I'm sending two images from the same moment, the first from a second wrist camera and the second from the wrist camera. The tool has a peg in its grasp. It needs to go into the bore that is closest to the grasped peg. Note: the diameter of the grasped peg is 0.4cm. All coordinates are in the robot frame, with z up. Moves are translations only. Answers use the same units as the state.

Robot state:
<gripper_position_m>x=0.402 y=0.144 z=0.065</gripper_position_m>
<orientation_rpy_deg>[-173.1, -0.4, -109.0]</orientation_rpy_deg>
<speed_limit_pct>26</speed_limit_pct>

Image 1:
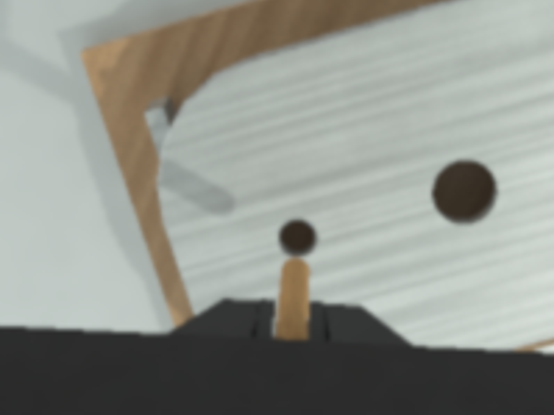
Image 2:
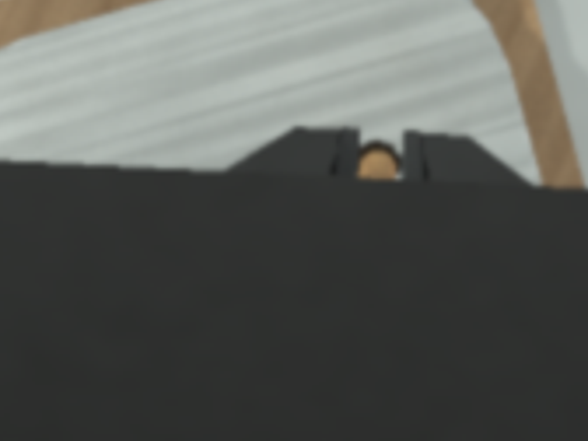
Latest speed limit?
26%
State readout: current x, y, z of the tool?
x=0.402 y=0.144 z=0.065
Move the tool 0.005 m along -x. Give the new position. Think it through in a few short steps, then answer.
Now at x=0.402 y=0.144 z=0.065
Move by x=-0.005 y=0.000 z=0.000
x: 0.402 - 0.005 = 0.397
y: 0.144 + 0.000 = 0.144
z: 0.065 + 0.000 = 0.065
So: x=0.397 y=0.144 z=0.065
